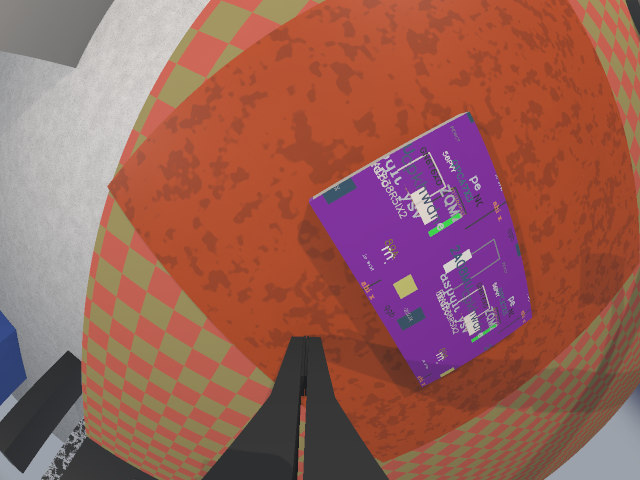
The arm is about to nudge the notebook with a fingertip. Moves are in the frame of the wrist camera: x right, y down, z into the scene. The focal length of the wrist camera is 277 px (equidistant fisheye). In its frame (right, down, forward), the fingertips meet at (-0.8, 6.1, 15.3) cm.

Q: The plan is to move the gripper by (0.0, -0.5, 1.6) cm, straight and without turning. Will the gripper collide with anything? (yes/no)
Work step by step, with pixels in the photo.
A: Path of the gripper's tip: (306, 345) to (306, 329)
Height above the table: 0.6 cm to -1.0 cm
After 0.7 cm, a finger hits the table at (307, 329).
Answer: yes
